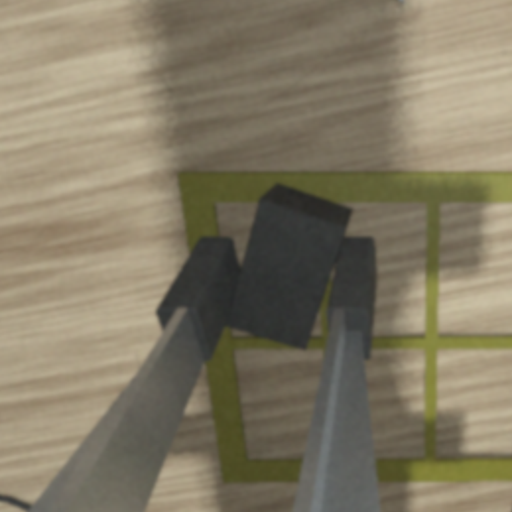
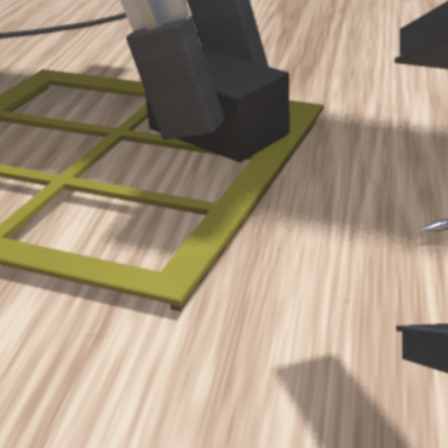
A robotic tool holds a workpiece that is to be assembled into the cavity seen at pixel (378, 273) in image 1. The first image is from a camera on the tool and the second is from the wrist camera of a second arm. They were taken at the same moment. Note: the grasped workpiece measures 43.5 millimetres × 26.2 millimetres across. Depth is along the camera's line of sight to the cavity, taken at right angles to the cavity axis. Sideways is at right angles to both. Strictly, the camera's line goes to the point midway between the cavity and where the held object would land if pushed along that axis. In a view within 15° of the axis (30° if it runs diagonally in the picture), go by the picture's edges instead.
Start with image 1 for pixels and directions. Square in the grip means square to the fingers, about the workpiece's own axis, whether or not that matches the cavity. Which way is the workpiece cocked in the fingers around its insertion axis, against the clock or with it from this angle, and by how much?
With the clock, 20°

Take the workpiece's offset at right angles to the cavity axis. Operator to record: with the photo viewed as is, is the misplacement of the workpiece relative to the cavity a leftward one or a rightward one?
Leftward

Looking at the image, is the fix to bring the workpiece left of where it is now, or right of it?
The fix is to bring it right.

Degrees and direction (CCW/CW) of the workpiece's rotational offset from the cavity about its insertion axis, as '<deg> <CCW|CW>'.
20 CW
